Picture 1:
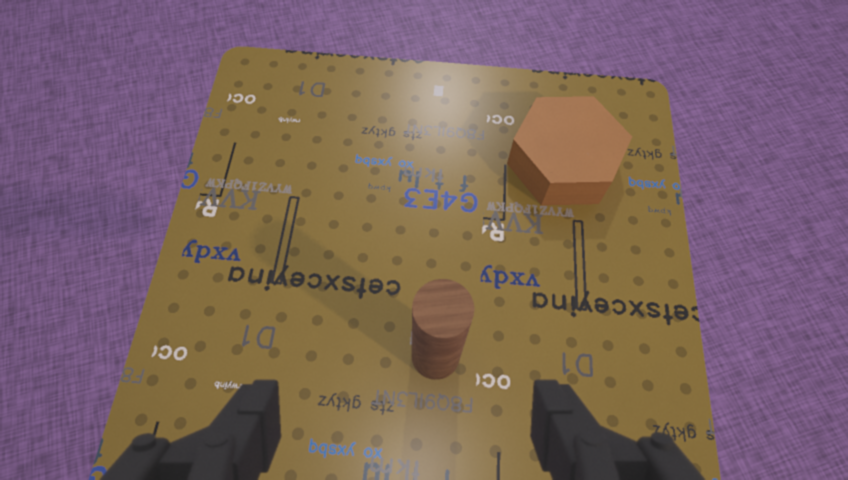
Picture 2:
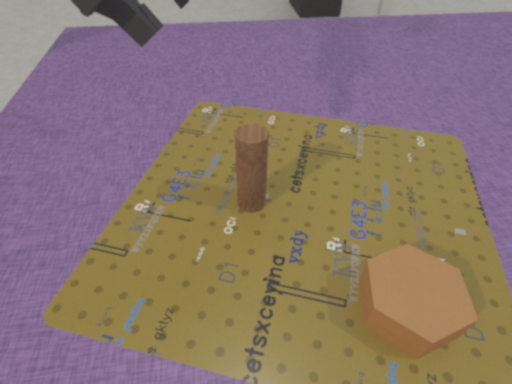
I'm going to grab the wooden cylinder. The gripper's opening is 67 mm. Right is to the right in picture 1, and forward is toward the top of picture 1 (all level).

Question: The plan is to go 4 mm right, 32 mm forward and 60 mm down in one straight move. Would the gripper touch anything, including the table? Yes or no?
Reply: No
